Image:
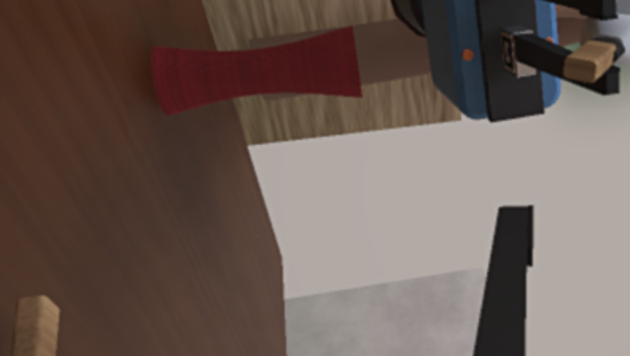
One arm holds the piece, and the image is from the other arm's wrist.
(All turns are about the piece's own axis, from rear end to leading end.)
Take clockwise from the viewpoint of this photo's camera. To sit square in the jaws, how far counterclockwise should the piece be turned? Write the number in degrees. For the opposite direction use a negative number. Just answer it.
+10

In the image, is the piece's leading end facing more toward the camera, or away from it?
Toward
